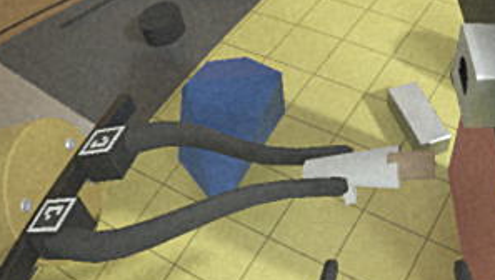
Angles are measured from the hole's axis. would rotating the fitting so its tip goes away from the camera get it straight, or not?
yes
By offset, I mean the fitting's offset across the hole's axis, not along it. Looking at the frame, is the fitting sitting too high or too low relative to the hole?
Too low
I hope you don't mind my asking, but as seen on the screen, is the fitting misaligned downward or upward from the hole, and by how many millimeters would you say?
Downward, 22.8 mm
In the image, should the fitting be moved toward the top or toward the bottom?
Top
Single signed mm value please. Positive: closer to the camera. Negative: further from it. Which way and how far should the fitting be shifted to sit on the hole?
26.5
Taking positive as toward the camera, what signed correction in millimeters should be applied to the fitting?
+26.5 mm
